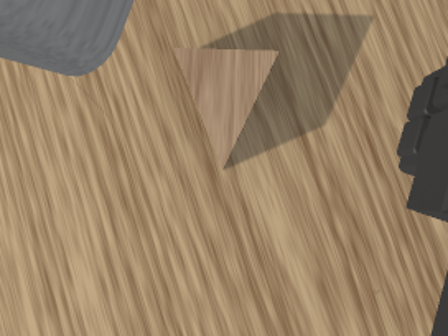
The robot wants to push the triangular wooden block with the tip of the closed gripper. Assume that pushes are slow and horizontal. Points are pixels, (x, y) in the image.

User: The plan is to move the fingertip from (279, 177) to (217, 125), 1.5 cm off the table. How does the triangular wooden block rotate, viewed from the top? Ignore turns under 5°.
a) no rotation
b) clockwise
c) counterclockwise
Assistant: b
